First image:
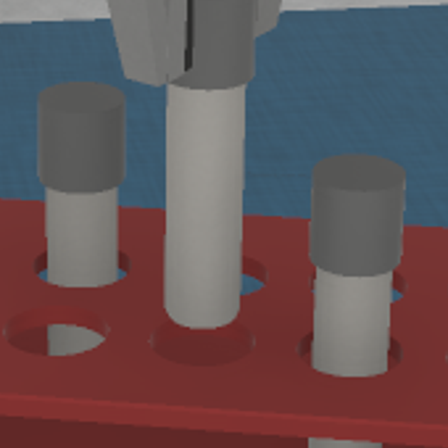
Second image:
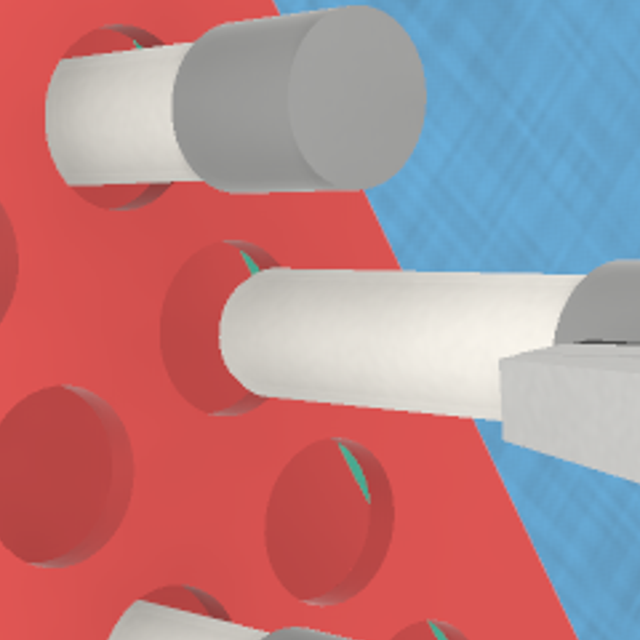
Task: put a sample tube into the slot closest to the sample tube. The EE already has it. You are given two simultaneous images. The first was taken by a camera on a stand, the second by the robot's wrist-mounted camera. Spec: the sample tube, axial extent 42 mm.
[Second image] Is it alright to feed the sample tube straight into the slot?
Yes. It's lined up and straight, so guide it straight in.
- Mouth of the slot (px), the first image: (202, 340)
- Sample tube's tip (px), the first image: (202, 312)
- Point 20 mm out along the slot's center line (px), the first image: (205, 190)
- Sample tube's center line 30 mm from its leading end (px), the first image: (206, 81)
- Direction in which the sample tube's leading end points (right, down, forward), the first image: [-0.03, 0.93, 0.38]
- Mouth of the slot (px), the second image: (230, 328)
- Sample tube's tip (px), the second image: (264, 332)
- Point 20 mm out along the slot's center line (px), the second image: (432, 340)
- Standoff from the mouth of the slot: 3.8 mm
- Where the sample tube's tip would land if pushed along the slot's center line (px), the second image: (230, 330)
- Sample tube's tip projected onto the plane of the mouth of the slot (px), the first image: (201, 340)
